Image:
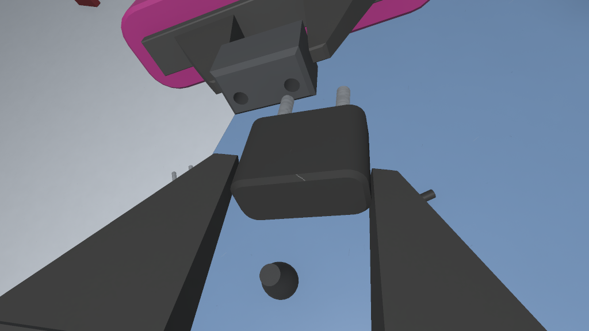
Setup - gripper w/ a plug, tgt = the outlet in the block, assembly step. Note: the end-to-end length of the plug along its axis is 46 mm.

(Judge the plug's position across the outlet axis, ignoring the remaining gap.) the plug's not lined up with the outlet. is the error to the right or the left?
to the right
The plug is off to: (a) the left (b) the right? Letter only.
b
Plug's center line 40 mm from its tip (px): [301, 183]
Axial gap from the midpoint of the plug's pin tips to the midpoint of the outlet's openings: 1.2 mm
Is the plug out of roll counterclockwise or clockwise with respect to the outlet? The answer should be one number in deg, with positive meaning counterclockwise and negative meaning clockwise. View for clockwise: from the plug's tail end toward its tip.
-4
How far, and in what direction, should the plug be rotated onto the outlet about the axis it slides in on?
4 degrees counterclockwise
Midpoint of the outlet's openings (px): [265, 92]
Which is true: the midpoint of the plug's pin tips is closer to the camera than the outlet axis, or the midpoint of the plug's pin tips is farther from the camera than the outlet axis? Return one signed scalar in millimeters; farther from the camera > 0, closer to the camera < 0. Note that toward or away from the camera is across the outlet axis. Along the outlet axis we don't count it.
-2.6
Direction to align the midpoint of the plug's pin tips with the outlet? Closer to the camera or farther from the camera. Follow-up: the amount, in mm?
Farther, 2.6 mm
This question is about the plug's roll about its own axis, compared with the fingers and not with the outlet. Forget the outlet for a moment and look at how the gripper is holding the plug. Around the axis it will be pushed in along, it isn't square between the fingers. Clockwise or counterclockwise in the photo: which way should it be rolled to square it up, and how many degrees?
clockwise, 16 degrees
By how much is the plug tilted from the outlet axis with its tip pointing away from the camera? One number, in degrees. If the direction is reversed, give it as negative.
+2
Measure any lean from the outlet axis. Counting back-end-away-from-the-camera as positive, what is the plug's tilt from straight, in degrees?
-2 degrees
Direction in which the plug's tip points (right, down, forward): [0.13, -0.70, 0.70]
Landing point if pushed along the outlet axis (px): [315, 93]
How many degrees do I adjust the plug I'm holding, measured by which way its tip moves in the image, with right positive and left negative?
-3°
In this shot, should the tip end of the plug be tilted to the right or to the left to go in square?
It should be tilted to the left.
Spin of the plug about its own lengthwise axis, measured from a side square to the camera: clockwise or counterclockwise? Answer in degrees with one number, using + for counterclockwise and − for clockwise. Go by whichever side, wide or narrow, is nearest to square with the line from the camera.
+20
